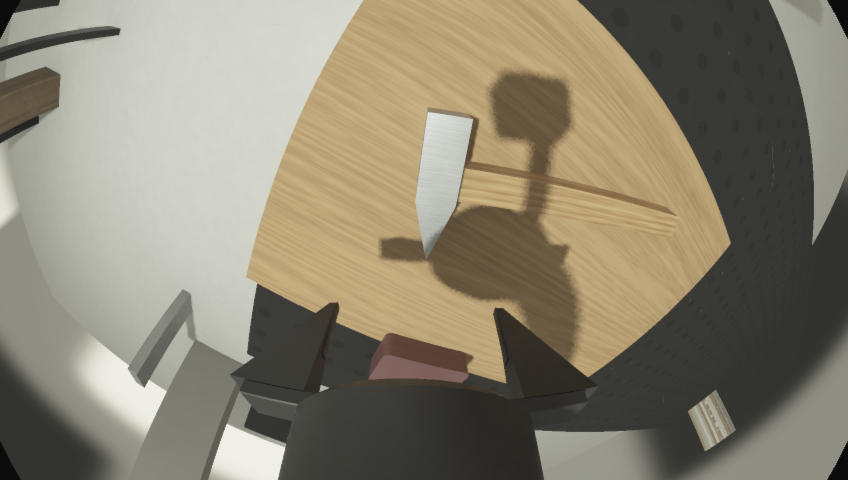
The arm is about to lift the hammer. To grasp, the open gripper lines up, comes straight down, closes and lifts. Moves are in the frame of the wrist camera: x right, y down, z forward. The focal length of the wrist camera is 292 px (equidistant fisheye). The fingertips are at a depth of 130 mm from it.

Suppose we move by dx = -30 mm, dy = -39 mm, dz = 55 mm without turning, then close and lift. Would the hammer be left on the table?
Yes

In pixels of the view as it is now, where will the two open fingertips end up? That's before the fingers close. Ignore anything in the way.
(318, 226) and (427, 229)
